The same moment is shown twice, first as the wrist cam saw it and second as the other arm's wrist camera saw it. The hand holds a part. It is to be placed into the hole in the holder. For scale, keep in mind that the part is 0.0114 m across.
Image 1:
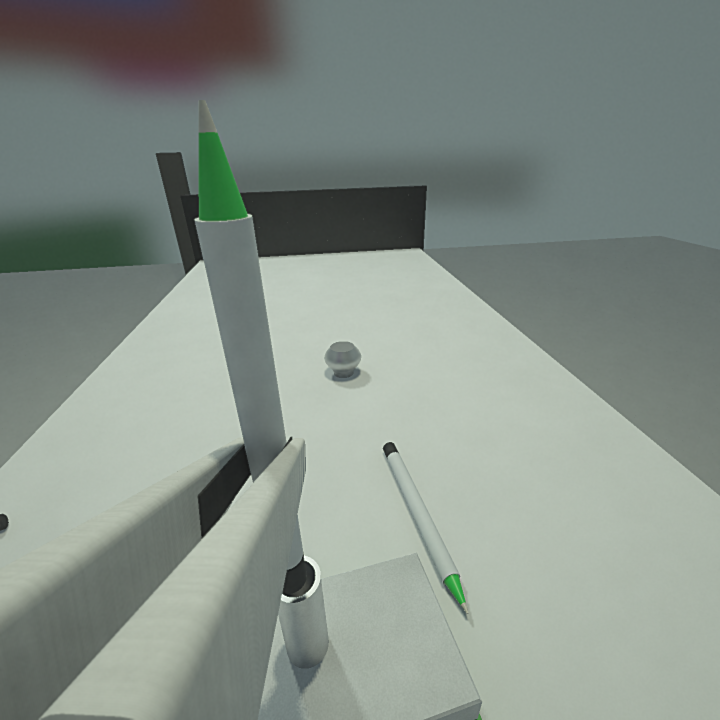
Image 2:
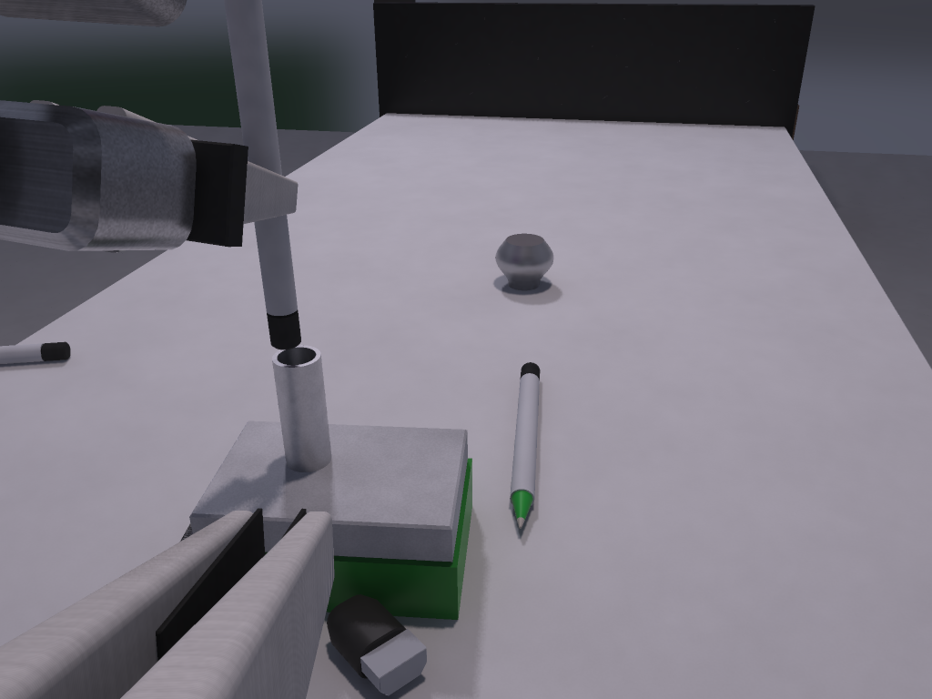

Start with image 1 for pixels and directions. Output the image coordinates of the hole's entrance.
(296, 577)
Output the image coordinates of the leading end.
(291, 579)
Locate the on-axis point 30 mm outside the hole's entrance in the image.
(287, 525)
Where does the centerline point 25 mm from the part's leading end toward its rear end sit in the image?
(282, 534)
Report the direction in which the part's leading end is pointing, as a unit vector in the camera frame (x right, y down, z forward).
[0.03, 0.88, 0.48]
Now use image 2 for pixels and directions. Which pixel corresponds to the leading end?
(286, 344)
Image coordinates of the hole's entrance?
(296, 356)
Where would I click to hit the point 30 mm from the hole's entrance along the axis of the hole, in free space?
(287, 284)
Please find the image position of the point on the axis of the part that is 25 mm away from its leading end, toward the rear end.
(278, 283)
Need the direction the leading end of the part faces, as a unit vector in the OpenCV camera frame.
[0.01, 0.89, 0.46]
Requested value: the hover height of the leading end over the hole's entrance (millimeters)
8
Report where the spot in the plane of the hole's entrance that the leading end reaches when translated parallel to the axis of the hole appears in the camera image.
(288, 362)
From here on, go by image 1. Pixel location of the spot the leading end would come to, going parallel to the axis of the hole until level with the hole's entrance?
(293, 592)
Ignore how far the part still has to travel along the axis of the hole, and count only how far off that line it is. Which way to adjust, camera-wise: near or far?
Far.
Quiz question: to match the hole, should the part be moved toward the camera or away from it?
Away from it
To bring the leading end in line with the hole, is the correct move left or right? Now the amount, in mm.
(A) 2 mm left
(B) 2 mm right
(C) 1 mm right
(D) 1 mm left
B
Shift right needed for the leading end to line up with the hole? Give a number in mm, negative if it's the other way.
2
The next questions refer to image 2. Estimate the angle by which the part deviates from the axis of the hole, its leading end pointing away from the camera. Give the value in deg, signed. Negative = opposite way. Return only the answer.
0
